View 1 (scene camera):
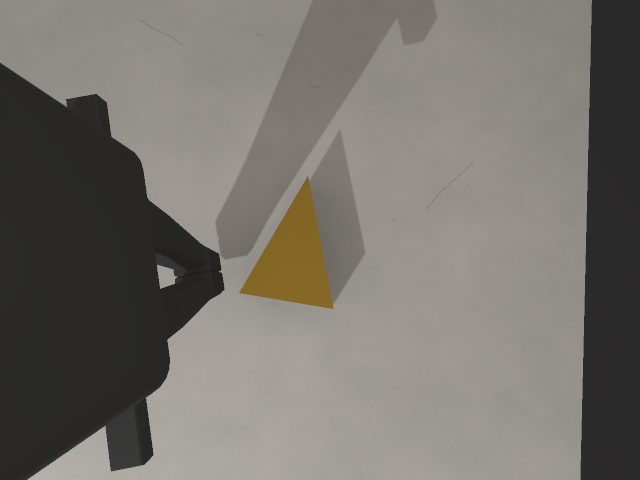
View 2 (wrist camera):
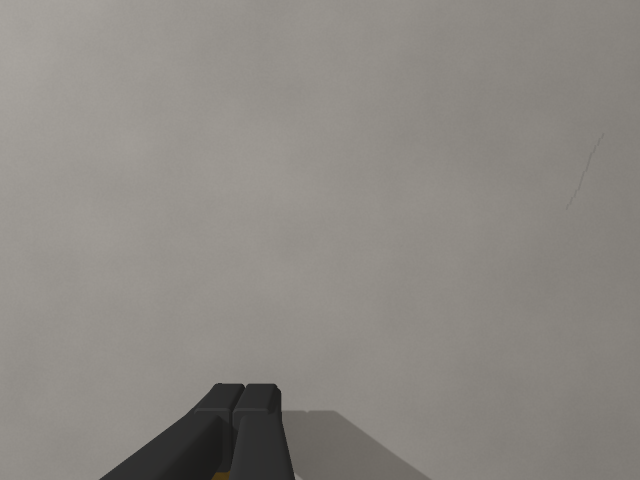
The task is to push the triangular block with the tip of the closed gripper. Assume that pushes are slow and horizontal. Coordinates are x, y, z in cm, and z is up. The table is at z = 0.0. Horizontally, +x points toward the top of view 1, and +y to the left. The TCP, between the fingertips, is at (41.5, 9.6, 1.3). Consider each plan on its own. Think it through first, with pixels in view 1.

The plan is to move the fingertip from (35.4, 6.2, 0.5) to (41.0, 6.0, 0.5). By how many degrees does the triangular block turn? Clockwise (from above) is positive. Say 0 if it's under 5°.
Center of mass: (294, 259)
Path: (274, 394) to (277, 284)
Looking along the push, its line passes 0.9 cm left of the center of mass.
Pushing on the left turns it clockwise.
Answer: 14

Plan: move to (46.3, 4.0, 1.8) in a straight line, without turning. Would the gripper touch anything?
Path of the gripper's tip: (205, 274) to (317, 180)
Height above the table: 1.3 cm to 1.8 cm
After 2.4 cm, a finger hits the triangular block at (258, 260).
Answer: Yes

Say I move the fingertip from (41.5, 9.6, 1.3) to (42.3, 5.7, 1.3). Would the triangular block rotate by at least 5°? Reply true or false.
Center of mass: (294, 259)
Path: (205, 274) to (282, 259)
The line of the push goes through the center of mass.
The fingertip meets that side 40° from head-on, so it slides along it, and the force ends up right of the center of mass.
That turns it counterclockwise.
Answer: true

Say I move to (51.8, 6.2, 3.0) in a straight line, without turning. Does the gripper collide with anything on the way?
Path of the gripper's tip: (205, 274) to (269, 62)
Height above the table: 1.3 cm to 3.0 cm
Nothing is in the way.
Answer: No

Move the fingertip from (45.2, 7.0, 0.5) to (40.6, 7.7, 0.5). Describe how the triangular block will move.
Center of mass: (294, 259)
Path: (260, 205) to (246, 293)
Looking along the push, its line passes 2.3 cm right of the center of mass.
Pushing on the right turns it counterclockwise.
Answer: It slides, and turns counterclockwise by about 15° (seen from above).
